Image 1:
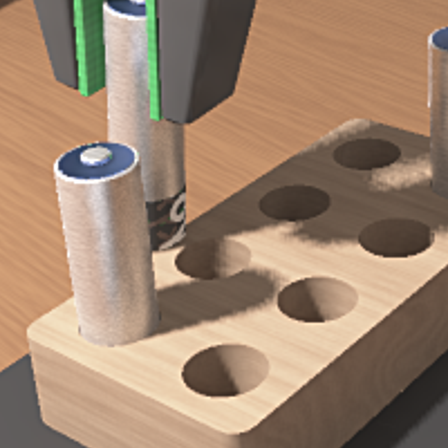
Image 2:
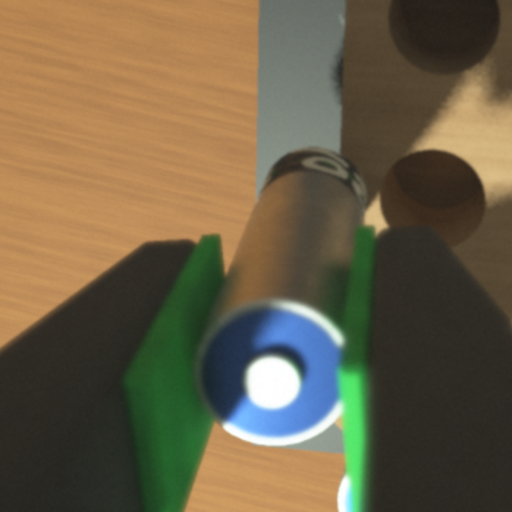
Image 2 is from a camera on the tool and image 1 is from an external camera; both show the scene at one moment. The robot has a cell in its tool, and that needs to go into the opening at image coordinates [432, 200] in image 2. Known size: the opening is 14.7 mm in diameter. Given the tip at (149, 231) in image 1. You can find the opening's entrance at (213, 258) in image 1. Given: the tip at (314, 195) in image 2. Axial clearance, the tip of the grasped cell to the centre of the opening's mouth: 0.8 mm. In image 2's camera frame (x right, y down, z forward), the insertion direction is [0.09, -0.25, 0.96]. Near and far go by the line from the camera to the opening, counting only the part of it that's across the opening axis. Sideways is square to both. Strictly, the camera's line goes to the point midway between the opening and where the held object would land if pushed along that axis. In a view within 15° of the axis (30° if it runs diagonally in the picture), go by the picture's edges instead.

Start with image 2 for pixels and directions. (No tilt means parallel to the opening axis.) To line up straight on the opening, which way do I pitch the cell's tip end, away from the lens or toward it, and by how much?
Toward the lens, 2°
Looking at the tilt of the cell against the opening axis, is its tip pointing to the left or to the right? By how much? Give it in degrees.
Left, 6 deg
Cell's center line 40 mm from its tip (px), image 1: (144, 50)
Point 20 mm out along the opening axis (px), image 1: (203, 165)
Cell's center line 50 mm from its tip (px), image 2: (273, 375)
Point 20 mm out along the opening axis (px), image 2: (421, 255)
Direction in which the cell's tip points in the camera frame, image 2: [-0.02, -0.25, 0.97]
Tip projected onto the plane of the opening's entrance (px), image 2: (315, 193)
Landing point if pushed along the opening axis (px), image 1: (150, 235)
